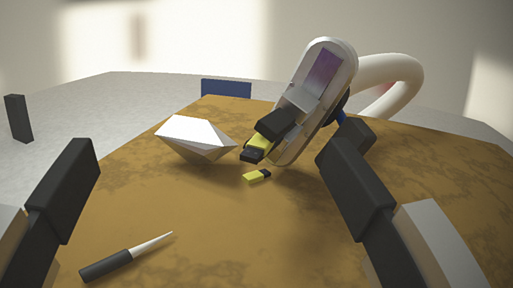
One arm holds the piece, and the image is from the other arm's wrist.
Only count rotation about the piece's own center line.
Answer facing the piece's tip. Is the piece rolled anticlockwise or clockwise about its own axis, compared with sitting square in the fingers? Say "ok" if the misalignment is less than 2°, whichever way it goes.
anticlockwise

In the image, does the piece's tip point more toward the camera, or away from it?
toward
